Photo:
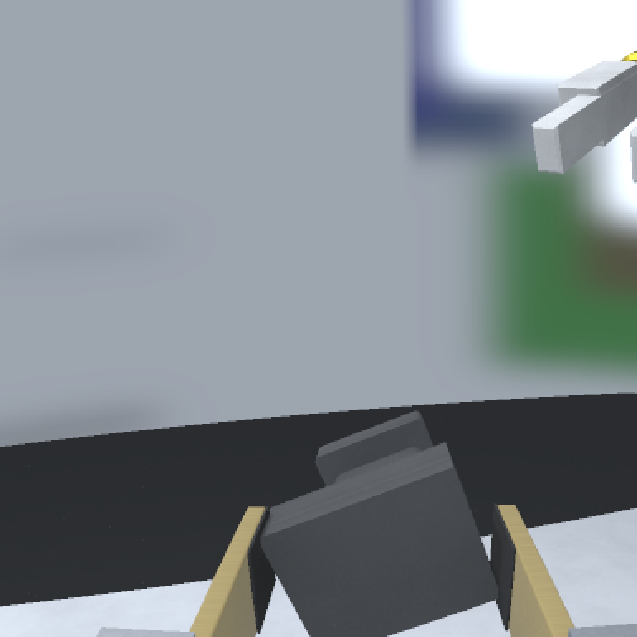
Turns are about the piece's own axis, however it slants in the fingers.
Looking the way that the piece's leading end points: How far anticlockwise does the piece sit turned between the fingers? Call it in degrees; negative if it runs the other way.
21
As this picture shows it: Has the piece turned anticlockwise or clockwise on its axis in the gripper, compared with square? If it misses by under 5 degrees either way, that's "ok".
anticlockwise
